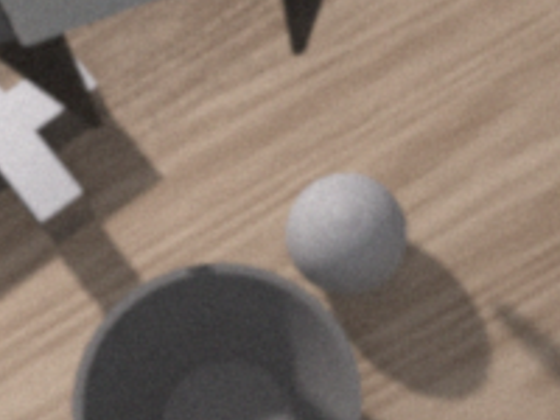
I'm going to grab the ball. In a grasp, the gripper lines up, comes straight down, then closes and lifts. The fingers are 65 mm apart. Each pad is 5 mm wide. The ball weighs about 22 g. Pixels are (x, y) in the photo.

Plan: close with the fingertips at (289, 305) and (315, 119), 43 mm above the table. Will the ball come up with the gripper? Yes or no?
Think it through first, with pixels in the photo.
Way in: clear.
Between the pads: nothing. They close 5 mm short of it.
Answer: No
